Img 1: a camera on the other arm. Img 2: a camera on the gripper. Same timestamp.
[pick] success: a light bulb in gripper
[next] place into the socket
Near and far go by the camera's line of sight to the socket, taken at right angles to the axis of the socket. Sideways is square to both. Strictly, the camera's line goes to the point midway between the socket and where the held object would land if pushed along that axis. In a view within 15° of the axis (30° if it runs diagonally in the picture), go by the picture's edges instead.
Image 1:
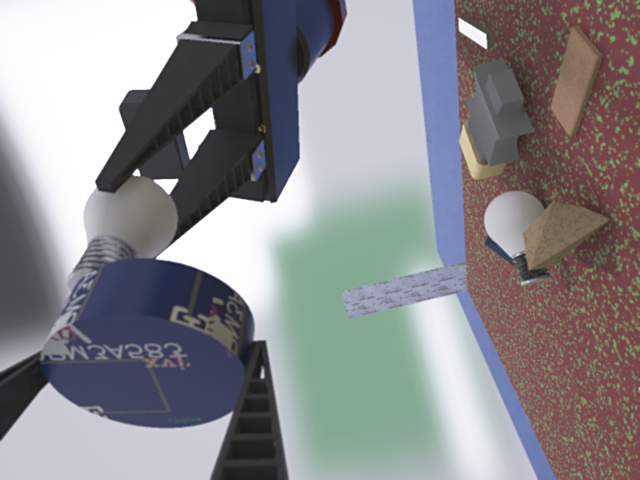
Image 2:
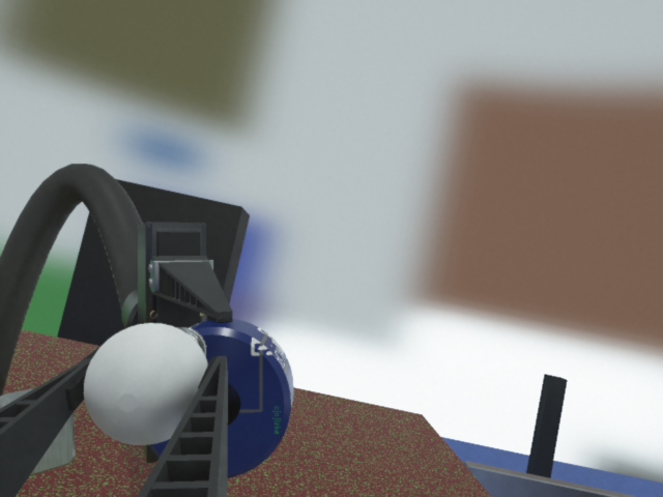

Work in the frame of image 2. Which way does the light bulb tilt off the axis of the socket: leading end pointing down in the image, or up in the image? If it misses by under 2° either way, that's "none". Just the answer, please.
none
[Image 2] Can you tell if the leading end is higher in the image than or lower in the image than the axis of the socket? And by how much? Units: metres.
higher, 0.0209 m
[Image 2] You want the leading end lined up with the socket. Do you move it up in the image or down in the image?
down
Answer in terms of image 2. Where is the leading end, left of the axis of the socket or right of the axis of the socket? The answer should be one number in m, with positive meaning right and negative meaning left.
-0.0108
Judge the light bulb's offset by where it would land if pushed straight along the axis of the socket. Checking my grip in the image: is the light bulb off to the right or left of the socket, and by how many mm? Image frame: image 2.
Left, 10.8 mm
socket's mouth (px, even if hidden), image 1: [166, 320]
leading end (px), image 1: [94, 290]
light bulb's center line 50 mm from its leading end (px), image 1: [142, 198]
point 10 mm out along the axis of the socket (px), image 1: [172, 296]
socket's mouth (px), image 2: [216, 404]
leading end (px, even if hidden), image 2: [183, 349]
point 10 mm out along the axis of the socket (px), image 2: [210, 414]
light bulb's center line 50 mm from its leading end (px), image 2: [132, 398]
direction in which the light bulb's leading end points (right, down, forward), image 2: [-0.05, -0.04, 1.00]
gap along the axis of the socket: 0.0037 m
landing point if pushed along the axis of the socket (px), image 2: [186, 347]
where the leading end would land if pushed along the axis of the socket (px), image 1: [89, 299]
